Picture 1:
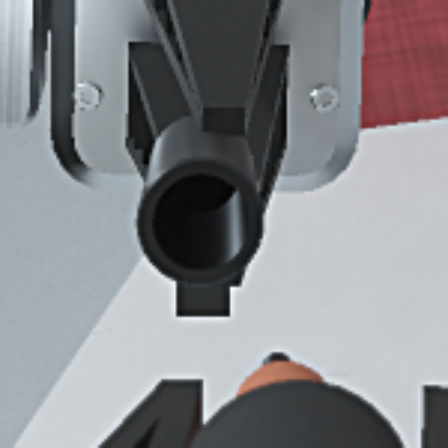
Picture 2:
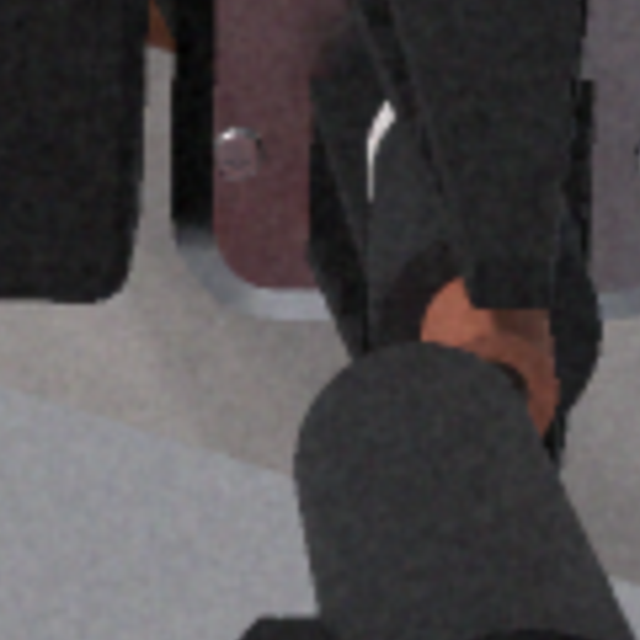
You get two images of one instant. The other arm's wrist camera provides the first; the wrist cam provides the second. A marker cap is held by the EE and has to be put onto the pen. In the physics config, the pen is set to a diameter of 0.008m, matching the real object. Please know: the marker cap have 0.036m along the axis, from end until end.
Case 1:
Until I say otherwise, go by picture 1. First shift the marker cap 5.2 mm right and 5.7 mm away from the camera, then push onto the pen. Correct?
Not yet. Swing the marker cap's rear end 5.0 degrees toward the camera, pivoting on its leading end. Then make that move, and slide it straight on.
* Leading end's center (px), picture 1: (200, 222)
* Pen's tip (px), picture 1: (277, 367)
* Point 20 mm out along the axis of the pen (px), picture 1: (265, 287)
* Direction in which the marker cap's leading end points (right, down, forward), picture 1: [0.07, -0.06, -1.00]
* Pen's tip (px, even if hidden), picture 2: (502, 440)
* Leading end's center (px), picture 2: (415, 460)
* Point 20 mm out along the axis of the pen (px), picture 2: (521, 567)
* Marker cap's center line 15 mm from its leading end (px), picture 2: (452, 574)
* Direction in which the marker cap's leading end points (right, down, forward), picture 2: [-0.15, -0.04, 0.99]
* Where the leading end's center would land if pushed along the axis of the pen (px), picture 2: (409, 335)
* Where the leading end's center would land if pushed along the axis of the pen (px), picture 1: (201, 299)

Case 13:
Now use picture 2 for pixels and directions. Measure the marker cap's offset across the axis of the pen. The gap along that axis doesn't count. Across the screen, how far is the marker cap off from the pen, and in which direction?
4.4 mm to the left

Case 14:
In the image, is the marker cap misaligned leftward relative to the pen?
Yes
